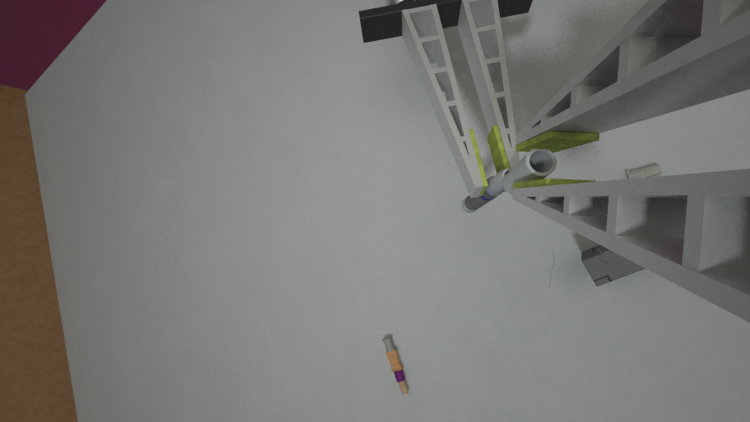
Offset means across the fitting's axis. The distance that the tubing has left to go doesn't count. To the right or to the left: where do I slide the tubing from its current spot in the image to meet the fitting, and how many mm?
To the left, 0.8 mm

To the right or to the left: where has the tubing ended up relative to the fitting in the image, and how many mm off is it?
To the right, 0.8 mm

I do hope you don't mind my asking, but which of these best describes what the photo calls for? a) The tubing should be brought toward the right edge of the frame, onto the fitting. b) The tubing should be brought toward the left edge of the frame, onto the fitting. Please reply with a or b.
b

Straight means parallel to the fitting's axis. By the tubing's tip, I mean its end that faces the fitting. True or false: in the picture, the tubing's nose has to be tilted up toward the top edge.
True

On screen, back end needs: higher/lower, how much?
Lower, 3.7°

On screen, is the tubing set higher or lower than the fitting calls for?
lower
